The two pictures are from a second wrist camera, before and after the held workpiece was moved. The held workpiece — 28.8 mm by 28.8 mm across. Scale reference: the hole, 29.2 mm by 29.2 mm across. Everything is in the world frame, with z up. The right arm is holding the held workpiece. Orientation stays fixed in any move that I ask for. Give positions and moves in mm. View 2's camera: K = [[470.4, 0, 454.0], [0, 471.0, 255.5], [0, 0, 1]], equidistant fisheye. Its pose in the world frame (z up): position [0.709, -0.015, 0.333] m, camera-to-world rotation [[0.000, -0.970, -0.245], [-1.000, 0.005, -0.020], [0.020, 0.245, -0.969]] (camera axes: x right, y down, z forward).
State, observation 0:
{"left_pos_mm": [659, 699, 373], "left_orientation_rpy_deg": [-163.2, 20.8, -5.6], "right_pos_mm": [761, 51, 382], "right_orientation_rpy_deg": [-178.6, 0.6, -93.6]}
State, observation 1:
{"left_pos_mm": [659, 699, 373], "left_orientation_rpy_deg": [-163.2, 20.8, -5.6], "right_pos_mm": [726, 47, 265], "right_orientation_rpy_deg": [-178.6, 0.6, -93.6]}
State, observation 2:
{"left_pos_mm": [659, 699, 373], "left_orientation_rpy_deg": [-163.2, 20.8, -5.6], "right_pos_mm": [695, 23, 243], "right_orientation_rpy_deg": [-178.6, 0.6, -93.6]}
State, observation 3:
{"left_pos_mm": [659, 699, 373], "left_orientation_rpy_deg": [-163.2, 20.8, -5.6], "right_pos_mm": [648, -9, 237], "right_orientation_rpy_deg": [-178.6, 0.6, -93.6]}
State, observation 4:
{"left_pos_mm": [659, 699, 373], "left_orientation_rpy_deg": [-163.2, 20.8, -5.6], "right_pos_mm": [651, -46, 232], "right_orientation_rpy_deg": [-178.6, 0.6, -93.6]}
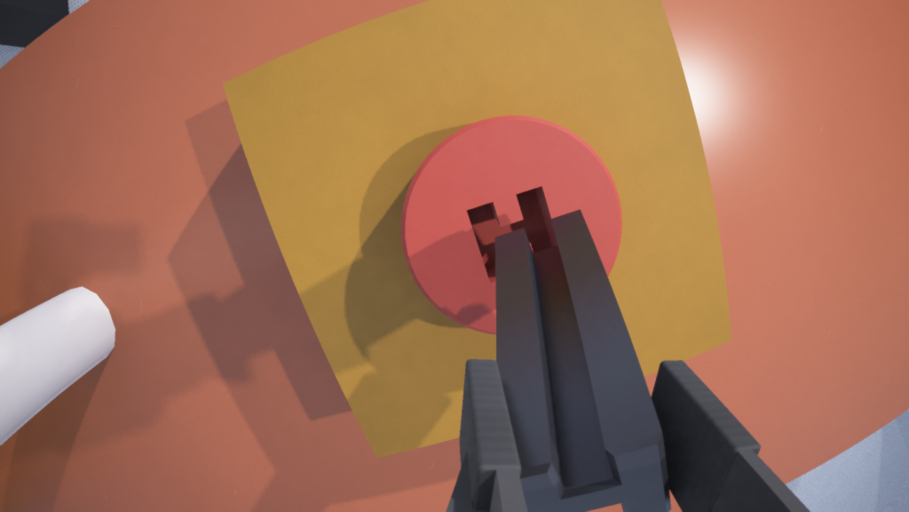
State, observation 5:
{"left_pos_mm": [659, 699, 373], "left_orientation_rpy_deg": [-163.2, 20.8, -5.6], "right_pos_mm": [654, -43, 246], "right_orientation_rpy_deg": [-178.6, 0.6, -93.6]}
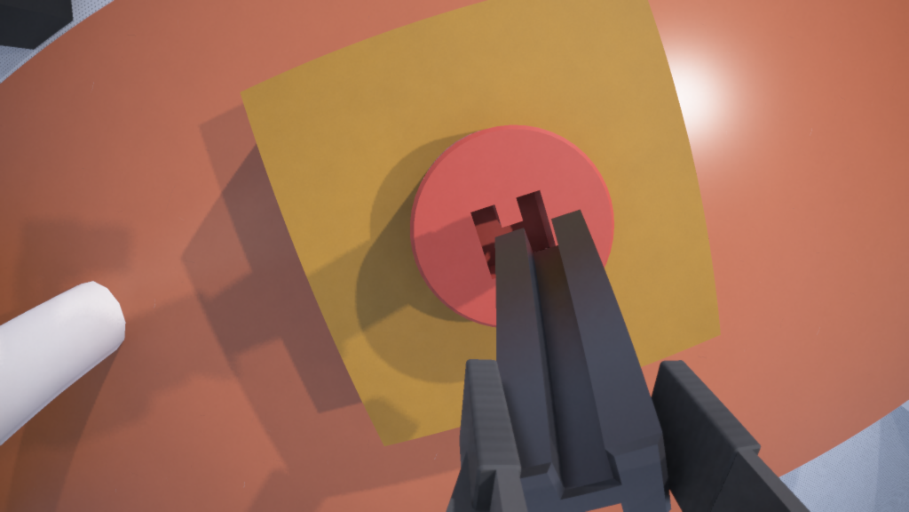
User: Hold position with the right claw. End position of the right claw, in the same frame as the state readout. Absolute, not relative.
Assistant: [654, -43, 246]
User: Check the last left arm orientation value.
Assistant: [-163.2, 20.8, -5.6]
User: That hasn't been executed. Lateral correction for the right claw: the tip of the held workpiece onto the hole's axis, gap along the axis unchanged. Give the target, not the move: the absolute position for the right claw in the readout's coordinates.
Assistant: [655, -37, 246]
